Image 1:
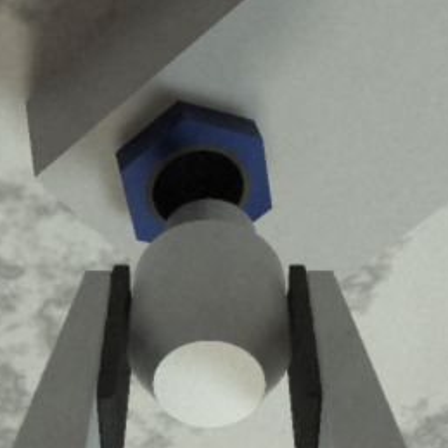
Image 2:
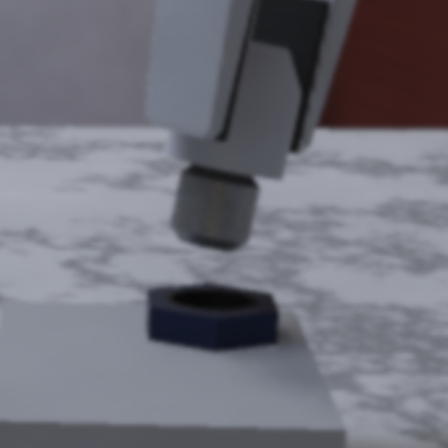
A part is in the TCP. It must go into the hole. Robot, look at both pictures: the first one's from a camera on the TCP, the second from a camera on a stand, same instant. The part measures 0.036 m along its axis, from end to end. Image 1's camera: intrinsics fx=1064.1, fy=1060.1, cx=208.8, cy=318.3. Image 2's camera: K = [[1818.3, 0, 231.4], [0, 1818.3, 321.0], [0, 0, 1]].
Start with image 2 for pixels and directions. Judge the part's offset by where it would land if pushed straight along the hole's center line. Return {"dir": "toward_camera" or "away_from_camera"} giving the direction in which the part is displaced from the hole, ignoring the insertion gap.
{"dir": "away_from_camera"}

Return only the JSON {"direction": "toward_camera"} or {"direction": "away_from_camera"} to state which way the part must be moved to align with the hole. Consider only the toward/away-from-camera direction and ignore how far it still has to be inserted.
{"direction": "toward_camera"}

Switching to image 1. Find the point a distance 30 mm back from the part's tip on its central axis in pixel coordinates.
(209, 354)

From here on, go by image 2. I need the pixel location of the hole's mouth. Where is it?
(212, 299)

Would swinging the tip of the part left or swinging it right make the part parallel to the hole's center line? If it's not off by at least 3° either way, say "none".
Right

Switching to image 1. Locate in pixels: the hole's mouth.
(198, 190)

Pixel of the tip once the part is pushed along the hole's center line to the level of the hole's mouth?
(198, 200)

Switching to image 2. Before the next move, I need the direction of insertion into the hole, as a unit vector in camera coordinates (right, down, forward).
[-0.05, 0.97, 0.25]

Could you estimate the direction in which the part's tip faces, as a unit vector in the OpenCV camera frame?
[-0.21, 0.97, 0.13]

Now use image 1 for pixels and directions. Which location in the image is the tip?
(209, 233)

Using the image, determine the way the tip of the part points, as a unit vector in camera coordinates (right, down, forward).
[0.00, -0.58, 0.81]

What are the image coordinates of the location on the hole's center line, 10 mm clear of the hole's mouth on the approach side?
(210, 226)

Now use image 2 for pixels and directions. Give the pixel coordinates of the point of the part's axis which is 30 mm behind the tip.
(242, 76)

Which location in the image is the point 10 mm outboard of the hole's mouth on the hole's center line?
(215, 244)

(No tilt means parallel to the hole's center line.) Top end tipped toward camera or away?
away

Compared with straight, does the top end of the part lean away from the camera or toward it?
away

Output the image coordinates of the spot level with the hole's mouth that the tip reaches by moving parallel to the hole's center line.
(204, 297)

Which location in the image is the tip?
(206, 245)

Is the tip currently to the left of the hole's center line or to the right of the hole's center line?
Left

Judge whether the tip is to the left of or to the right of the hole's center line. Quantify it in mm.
Left, 1.4 mm

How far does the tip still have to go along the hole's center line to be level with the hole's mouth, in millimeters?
9.4 mm

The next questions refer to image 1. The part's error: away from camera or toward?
Away from the camera.

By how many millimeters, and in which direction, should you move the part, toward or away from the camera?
1.7 mm toward the camera
